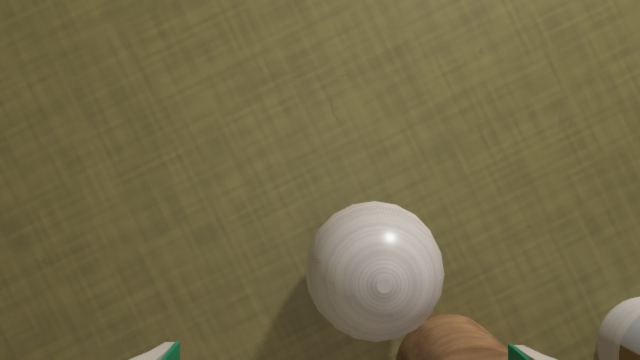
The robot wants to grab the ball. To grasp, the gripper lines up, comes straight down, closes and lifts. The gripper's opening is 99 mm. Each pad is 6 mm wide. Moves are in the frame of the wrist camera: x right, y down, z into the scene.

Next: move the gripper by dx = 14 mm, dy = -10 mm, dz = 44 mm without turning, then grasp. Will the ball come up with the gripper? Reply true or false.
true
